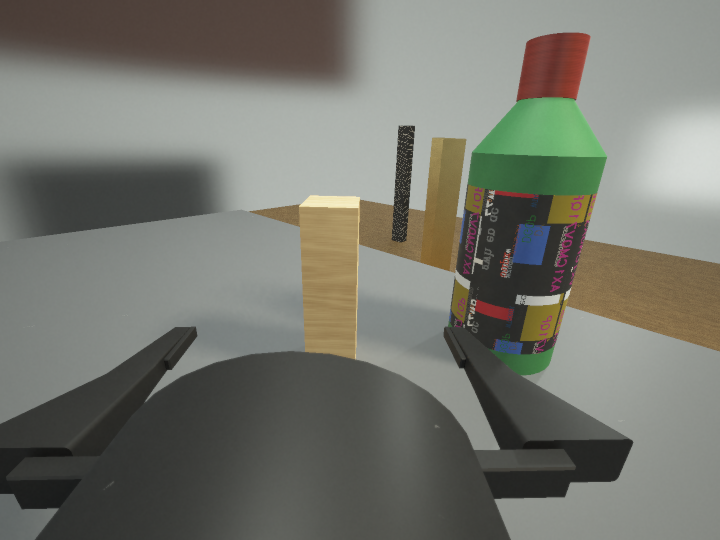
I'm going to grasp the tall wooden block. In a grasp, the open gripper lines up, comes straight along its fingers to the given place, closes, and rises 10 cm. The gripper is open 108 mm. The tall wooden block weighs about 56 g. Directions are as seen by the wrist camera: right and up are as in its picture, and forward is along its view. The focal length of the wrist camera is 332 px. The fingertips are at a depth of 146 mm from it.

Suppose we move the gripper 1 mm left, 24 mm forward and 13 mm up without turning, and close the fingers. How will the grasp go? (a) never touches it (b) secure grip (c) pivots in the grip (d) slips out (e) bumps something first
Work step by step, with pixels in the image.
Open fingertips: (219, 296) and (430, 297)
Their height above the table: 52 mm
Way in: clear.
Between the pads: nothing. They close 3 mm short of it.
Answer: a
